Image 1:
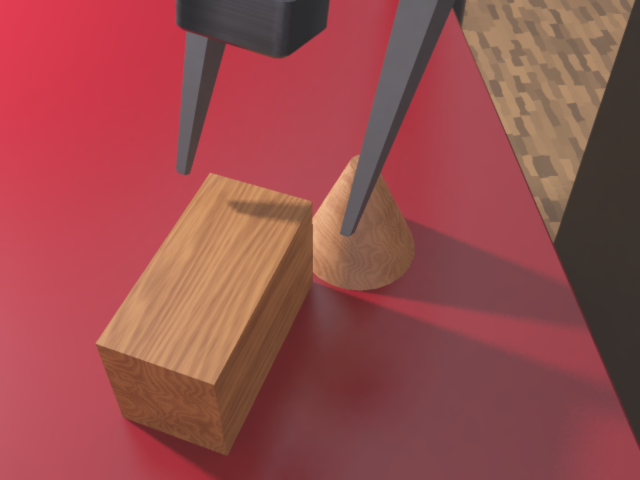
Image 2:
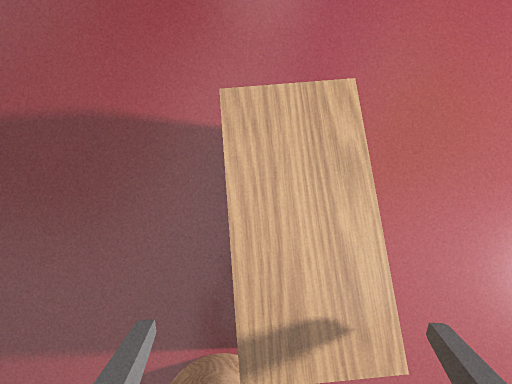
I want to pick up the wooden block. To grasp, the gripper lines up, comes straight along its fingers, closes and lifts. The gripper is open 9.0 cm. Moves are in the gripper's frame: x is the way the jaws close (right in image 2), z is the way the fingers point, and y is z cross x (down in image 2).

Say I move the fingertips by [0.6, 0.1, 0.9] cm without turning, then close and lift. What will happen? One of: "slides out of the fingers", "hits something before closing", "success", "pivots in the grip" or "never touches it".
never touches it
